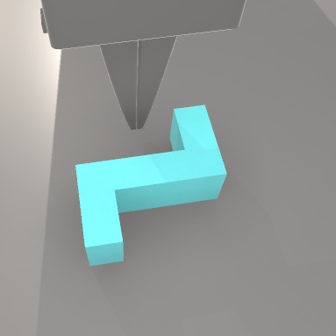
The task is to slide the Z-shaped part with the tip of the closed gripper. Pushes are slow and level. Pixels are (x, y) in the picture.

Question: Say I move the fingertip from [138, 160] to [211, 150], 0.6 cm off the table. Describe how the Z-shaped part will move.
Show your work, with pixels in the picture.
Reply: In the picture, it goes mostly right.
The center of mass is at [149, 182]. Projected to the push's height, it's at [149, 189].
The push's line passes above the center of mass.
Pushing right, above the center of mass, turns it clockwise.
Answer: It slides, and turns clockwise by about 15° (seen from above).
